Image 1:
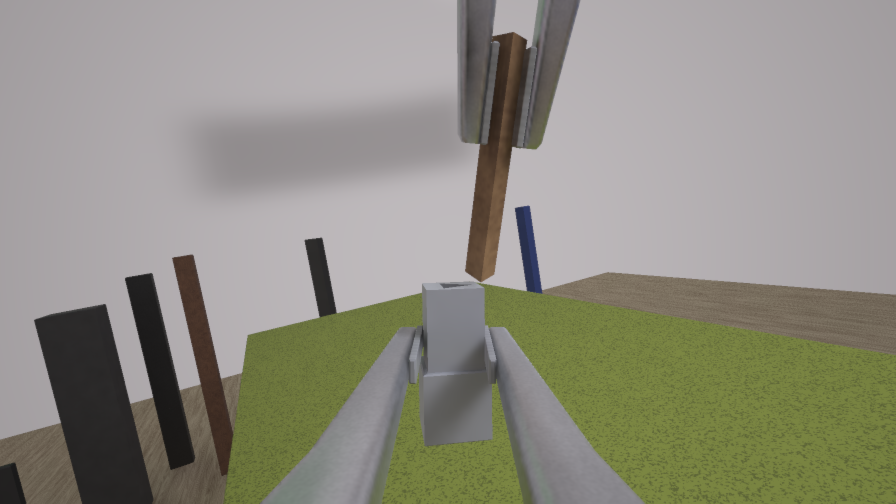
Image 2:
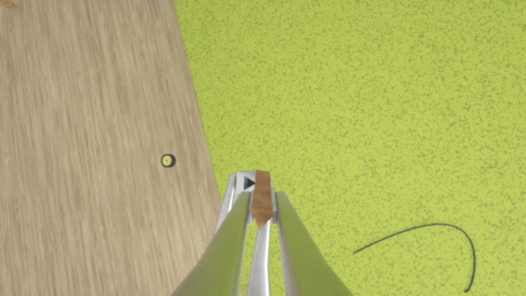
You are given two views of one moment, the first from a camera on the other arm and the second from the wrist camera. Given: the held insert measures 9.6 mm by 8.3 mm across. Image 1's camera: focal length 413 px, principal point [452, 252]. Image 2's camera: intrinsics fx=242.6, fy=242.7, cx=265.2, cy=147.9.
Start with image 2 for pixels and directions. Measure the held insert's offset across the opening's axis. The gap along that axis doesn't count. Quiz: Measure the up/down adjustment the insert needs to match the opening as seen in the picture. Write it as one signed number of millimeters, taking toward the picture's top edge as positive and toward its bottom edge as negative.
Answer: -6.1 mm
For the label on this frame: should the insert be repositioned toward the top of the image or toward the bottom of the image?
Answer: Bottom
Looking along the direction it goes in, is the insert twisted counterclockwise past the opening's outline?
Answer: Yes.
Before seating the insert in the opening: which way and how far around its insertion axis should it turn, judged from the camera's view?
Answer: clockwise 20°
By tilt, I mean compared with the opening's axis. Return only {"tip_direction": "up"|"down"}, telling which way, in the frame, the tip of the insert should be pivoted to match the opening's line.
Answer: {"tip_direction": "down"}
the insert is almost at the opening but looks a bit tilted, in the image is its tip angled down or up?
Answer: its tip is angled up.
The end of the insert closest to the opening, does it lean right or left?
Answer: It leans left.
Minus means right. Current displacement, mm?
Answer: -10.3 mm
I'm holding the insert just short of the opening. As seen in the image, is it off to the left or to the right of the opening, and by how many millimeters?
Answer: To the right, 10.3 mm
